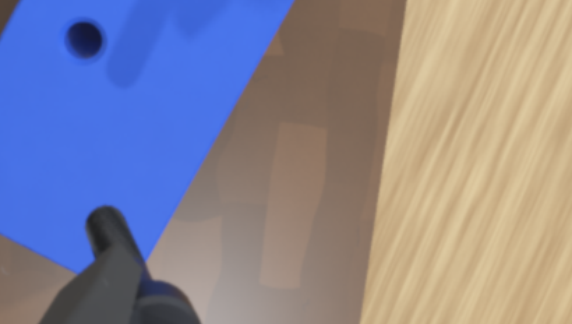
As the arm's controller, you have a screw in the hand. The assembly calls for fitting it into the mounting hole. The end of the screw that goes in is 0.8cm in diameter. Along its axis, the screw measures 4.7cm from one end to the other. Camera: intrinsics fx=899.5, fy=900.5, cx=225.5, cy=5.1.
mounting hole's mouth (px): [82, 41]
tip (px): [104, 223]
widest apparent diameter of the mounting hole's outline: 39 px
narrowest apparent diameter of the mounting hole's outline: 38 px
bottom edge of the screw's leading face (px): [105, 242]
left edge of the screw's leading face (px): [84, 226]
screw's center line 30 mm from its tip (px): [132, 294]
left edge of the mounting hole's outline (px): [63, 41]
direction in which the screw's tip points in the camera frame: [-0.28, -0.15, 0.95]

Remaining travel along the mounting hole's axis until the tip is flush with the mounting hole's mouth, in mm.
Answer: Unclear from nearly end-on: about 35 to 57 mm. A side view would help.
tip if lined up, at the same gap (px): [55, 72]
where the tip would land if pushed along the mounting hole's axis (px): [122, 165]

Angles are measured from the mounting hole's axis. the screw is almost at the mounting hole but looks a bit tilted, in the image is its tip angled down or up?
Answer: its tip is angled up.

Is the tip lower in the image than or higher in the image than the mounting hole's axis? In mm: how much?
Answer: lower, 29.4 mm

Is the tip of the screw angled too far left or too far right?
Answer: Too far left

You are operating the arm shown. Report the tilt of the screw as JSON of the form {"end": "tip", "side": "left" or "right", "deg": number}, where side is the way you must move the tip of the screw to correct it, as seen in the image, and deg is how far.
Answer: {"end": "tip", "side": "right", "deg": 14}
